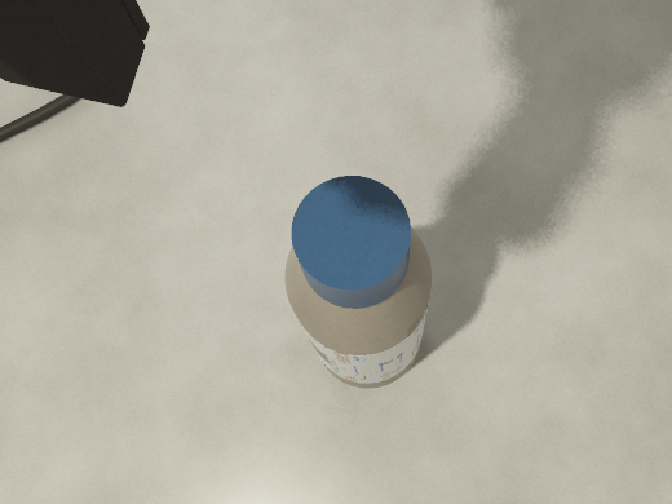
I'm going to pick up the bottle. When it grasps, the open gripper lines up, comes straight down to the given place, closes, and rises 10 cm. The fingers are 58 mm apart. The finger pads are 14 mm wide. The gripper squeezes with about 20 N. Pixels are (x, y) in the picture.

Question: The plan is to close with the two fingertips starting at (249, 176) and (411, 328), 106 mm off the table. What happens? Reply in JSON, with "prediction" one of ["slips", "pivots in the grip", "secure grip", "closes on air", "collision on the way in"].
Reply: {"prediction": "secure grip"}
